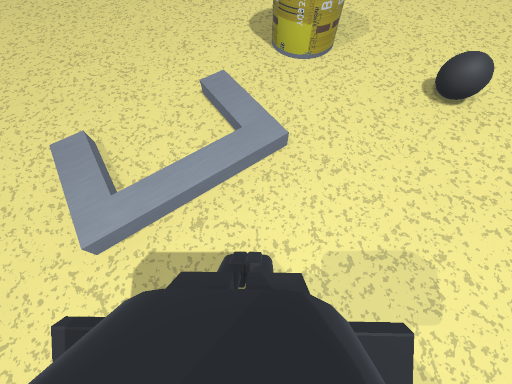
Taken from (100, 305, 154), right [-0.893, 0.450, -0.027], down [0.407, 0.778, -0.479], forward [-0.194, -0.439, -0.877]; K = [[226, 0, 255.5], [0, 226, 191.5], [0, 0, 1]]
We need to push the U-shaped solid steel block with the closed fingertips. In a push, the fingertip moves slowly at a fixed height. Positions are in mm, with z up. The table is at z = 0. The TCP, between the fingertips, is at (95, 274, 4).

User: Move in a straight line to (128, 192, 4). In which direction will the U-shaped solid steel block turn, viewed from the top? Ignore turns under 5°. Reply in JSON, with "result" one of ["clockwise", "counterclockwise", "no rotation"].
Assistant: {"result": "clockwise"}

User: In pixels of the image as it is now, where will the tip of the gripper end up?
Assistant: (164, 186)

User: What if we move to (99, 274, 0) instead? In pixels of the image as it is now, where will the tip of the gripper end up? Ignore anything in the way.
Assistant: (242, 266)
